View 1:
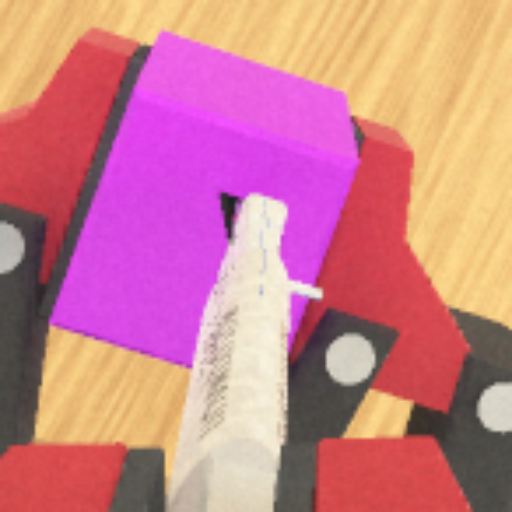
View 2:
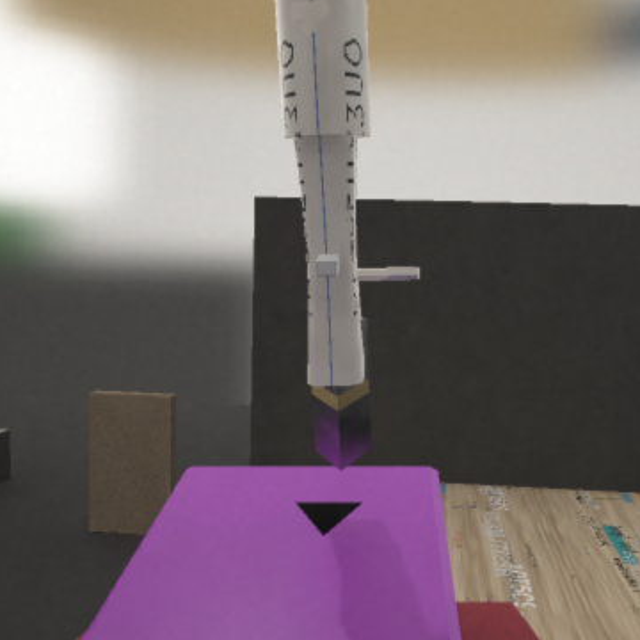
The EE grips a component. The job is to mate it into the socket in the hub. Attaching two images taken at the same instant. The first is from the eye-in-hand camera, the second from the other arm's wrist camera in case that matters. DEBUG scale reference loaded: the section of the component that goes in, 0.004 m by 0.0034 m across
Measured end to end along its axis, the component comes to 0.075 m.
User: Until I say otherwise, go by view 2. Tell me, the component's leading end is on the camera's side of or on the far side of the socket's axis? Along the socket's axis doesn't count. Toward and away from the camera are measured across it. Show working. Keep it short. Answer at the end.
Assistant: View 2: leading end at [342, 457], socket at [327, 512]
View 1: leading end at [255, 221], socket at [239, 215]
Let g be the gap along the axis, d the offset away from view 2's camera, and s the offset to the right in view 2
s ≈ 1.1 mm
In view 2 it looks 3.7 mm out along the axis: 0.86 g + 0.52 d - 0.01 s = 3.7
In view 1 it looks 0.4 mm out along the axis: 0.32 g - 0.93 d + 0.15 s = 0.4
Solving: g = 3.7 mm, d = 1.0 mm
=> Far side
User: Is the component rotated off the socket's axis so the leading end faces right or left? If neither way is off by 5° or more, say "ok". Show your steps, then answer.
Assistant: Leading end at [342, 457]
20 mm back along its center line: [328, 159]
If it were straight, that would be at [336, 159]
The difference has a component of 7.5 px left
At about 16.26 px/mm, that's 7.5 / 16.26 = 0.5 mm
Its tail end leans asin(0.5 / 20) = 1° that way, so its leading end points right
=> ok
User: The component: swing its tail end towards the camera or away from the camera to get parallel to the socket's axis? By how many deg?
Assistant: 2° towards
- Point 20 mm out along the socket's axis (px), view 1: [230, 310]
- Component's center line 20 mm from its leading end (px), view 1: [245, 310]
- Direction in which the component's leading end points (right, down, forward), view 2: [0.03, 0.97, 0.23]
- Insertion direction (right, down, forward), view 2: [0.00, 0.96, 0.26]
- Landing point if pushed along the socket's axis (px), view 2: [343, 504]
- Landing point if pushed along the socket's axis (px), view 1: [256, 206]
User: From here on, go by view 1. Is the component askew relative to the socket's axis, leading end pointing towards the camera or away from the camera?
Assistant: Away
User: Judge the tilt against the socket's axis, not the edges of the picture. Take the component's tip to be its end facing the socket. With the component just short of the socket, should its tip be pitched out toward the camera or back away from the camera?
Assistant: Out toward the camera
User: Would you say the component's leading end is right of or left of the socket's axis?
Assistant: Right
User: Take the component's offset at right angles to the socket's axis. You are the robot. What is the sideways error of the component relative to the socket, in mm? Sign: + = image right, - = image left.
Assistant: +1.3 mm
